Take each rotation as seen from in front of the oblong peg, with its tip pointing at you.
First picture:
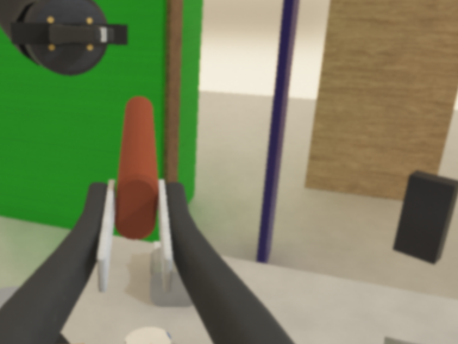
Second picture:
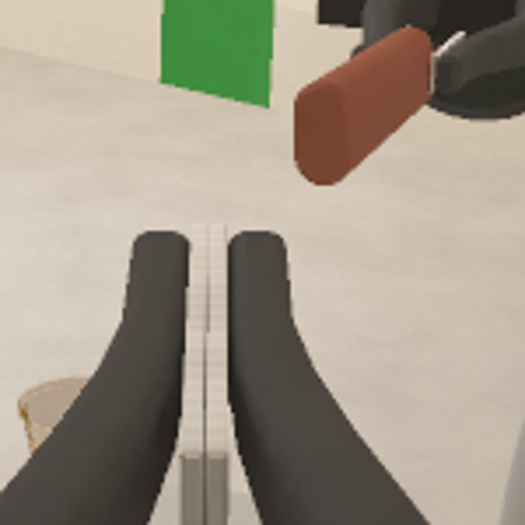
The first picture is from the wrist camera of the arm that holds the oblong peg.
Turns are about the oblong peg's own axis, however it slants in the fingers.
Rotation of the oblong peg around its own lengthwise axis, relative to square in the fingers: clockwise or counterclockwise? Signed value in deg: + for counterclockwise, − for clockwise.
5
